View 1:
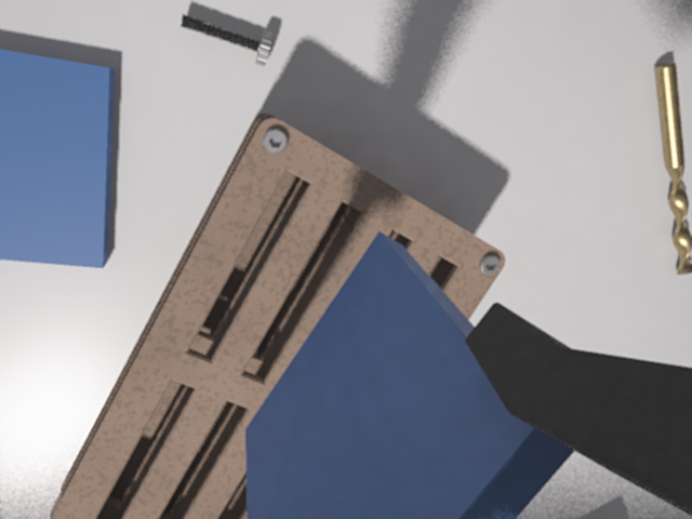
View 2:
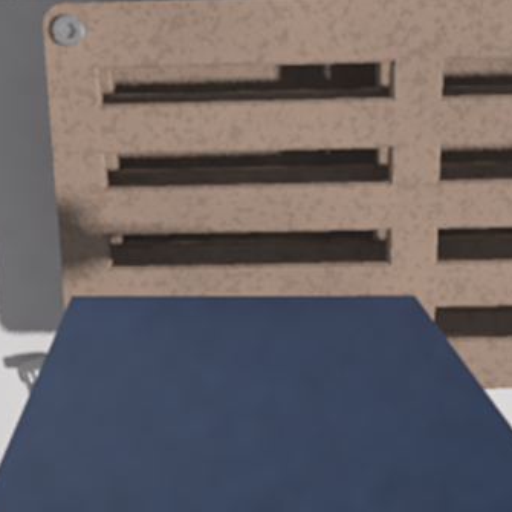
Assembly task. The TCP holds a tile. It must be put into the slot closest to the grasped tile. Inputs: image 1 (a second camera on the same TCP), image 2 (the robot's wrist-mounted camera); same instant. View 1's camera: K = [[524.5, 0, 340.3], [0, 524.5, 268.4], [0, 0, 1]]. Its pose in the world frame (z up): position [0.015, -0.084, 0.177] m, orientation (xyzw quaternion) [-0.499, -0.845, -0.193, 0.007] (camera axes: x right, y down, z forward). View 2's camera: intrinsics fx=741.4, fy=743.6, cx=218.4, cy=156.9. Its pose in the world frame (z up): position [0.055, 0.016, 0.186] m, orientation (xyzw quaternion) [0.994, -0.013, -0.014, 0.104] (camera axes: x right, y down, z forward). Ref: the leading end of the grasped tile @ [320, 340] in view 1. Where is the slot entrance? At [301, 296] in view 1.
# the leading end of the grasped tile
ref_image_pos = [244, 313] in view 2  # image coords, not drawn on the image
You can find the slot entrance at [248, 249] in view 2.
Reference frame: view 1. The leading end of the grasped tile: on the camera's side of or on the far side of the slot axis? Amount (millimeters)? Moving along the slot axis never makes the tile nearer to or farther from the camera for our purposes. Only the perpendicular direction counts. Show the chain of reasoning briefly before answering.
View 1: leading end at [320, 340], slot at [301, 296]
View 2: leading end at [244, 313], slot at [248, 249]
Let g be the gap along the axis, d the offset away from view 1's camera, and s the offset to the right in view 1
s ≈ 0.5 mm
In view 1 it looks 11.6 mm out along the axis: 0.39 g + 0.92 d = 11.6
In view 2 it looks 11.1 mm out along the axis: 0.33 g - 0.69 d - 0.64 s = 11.1
Solving: g = 32.3 mm, d = -1.1 mm
Answer: 1.1 mm to the camera's side

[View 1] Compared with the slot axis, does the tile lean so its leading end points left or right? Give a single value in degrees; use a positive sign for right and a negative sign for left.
+2

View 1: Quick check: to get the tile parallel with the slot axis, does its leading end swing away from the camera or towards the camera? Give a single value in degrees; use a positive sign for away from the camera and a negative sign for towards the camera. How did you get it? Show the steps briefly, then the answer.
Leading end at [320, 340]
50 mm back along its center line: [366, 497]
If it were straight, that would be at [374, 484]
The difference has a component of 9.2 px away from the camera
At about 5.01 px/mm, that's 9.2 / 5.01 = 1.8 mm
Its rear end leans asin(1.8 / 50) = 2° that way, so its leading end points towards the camera
Answer: +2

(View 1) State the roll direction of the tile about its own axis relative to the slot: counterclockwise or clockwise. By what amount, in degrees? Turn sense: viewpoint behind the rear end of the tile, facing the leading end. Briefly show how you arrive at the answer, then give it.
Across its leading end, its midline runs from [256, 433] to [390, 237]
Matched to the slot, that would run from [260, 434] to [386, 235]
So it's rolled about 2° clockwise
Answer: 2° clockwise

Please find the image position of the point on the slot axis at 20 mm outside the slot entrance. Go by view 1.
[312, 323]

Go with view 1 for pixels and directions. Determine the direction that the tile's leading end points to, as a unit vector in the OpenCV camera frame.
[-0.18, -0.36, 0.91]

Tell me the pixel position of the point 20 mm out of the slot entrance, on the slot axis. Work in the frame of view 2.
[249, 283]

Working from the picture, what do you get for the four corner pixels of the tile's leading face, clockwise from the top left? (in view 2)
[71, 295], [414, 294], [412, 330], [73, 331]

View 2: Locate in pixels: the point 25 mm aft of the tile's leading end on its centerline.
[254, 384]

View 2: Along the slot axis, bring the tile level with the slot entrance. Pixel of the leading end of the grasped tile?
[242, 251]

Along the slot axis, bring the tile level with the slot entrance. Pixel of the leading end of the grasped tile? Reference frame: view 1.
[302, 292]
